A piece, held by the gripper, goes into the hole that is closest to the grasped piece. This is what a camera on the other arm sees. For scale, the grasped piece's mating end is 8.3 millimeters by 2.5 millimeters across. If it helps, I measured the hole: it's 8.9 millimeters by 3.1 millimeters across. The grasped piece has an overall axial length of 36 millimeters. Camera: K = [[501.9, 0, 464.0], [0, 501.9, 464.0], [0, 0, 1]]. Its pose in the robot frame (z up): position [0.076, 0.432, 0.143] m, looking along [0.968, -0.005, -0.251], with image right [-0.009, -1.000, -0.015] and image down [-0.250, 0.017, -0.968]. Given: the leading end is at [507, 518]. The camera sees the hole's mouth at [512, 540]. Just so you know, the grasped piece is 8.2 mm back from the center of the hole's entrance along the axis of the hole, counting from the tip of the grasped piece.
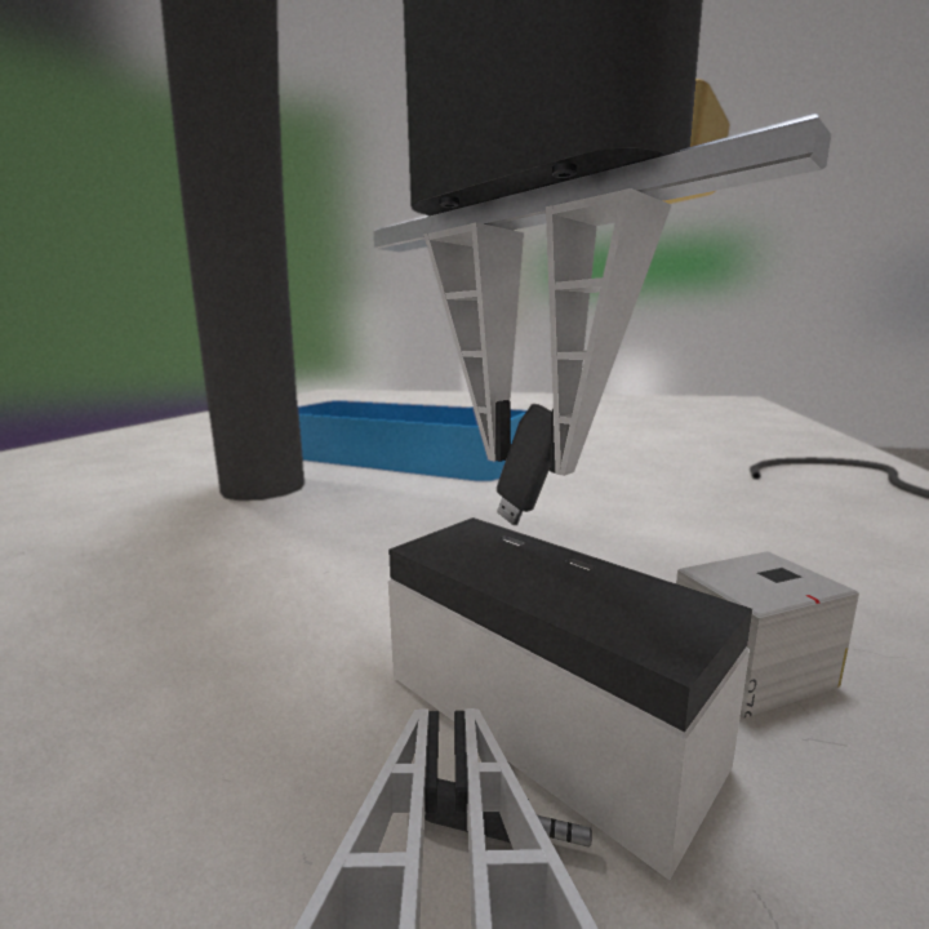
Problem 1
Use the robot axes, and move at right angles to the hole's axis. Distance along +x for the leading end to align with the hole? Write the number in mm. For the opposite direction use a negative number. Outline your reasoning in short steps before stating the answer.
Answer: Move right ≈ 1.6 mm, along [-0.10, -1.00, 0.00]
Move to the far side ≈ 2.6 mm, along [1.00, -0.10, 0.00]
x: 1.6 × -0.1 + 2.6 × 1.0 = 2.4 mm
Answer: 2.4
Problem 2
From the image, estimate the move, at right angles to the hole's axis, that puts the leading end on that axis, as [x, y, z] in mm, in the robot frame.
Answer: [2.4, -1.8, 0.0]
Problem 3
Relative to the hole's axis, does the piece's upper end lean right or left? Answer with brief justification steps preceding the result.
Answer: Leading end at [507, 518]
30 mm back along its center line: [539, 431]
If it were straight, that would be at [507, 420]
The difference has a component of 31.5 px right
At about 3.58 px/mm, that's 31.5 / 3.58 = 8.8 mm
Its upper end leans asin(8.8 / 30) = 17° that way, so its leading end points left
Answer: Right
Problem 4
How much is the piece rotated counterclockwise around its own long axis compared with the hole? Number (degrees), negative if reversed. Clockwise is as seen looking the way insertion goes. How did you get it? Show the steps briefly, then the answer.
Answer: Across its leading end, its midline runs from [497, 511] to [516, 526]
Matched to the hole, that would run from [497, 511] to [516, 526]
So it's rolled about 0°
Answer: 0
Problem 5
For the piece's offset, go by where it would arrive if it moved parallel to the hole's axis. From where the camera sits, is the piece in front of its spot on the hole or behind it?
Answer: in front
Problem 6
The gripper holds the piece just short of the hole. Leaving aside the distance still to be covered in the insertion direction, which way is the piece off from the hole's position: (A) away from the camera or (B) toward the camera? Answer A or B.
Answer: B
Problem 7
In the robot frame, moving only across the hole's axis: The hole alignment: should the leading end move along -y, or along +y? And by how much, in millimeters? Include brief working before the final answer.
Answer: Move right ≈ 1.6 mm, along [-0.10, -1.00, 0.00]
Move to the far side ≈ 2.6 mm, along [1.00, -0.10, 0.00]
y: 1.6 × -1.0 + 2.6 × -0.1 = -1.9 mm
Answer: -y, 1.9 mm
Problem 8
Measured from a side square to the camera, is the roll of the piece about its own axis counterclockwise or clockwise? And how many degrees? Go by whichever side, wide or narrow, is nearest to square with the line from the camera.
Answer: Clockwise, 31°
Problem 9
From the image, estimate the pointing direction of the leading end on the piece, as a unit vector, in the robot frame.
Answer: [0.24, 0.27, -0.93]
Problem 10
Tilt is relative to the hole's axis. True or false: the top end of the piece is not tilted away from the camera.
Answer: True
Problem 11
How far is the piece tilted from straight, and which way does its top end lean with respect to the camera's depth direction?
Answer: 13 degrees, top end toward the camera
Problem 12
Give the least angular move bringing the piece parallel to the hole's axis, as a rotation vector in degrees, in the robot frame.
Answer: [-16, 14, 0]
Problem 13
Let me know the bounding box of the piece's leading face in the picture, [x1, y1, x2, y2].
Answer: [496, 510, 517, 526]
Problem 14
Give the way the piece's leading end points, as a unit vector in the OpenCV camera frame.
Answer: [-0.26, 0.85, 0.46]
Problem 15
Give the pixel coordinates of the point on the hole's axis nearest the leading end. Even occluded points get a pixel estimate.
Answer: [512, 515]
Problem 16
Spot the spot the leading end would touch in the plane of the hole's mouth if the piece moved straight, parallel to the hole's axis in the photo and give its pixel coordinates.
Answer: [506, 543]
